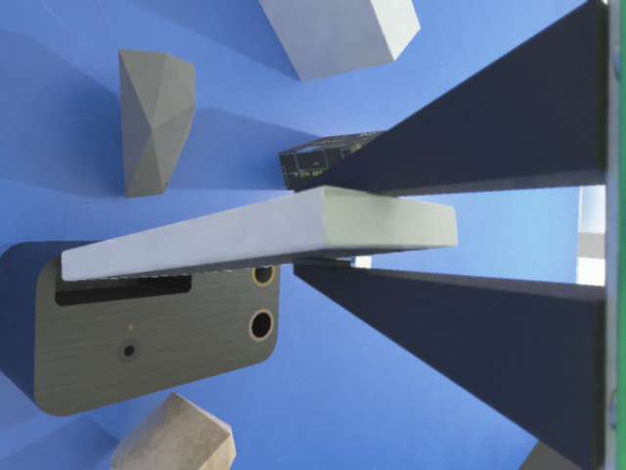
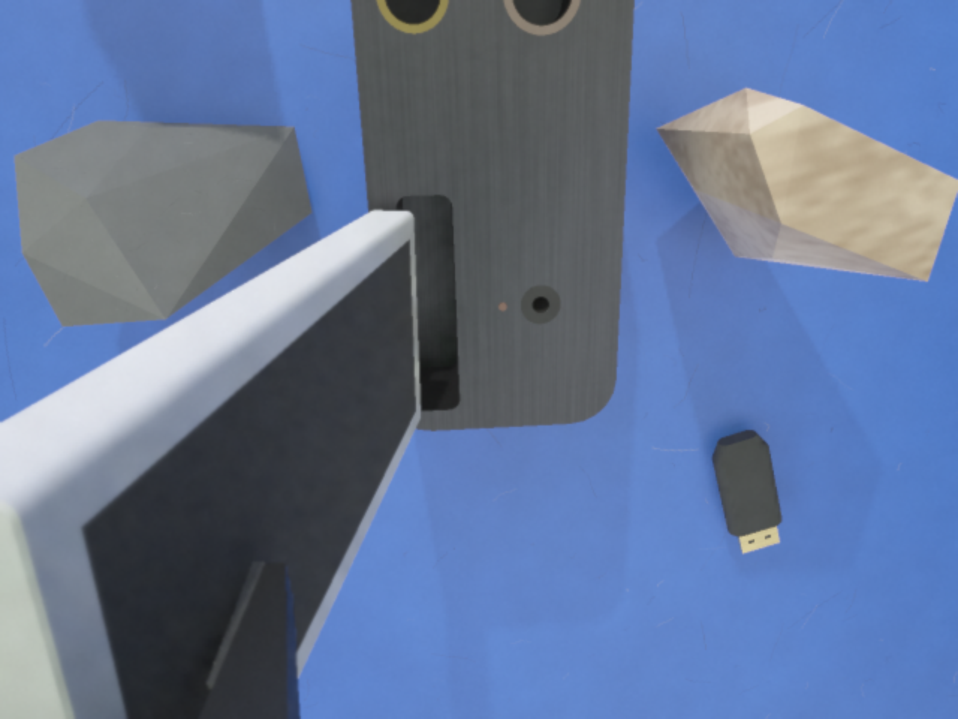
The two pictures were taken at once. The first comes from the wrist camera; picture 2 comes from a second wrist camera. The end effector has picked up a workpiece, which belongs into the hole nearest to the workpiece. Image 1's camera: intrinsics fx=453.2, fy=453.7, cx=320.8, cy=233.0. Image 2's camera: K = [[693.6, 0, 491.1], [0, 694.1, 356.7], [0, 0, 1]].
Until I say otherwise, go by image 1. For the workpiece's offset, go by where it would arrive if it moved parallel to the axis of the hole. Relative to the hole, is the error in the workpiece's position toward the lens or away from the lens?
Toward the lens
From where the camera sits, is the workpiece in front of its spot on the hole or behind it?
in front
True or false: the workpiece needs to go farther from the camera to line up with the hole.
True
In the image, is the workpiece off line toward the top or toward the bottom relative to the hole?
Toward the top
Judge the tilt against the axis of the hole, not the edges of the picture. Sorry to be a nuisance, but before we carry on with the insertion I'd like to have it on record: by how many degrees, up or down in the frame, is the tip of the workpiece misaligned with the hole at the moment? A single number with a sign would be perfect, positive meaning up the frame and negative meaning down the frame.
-10°
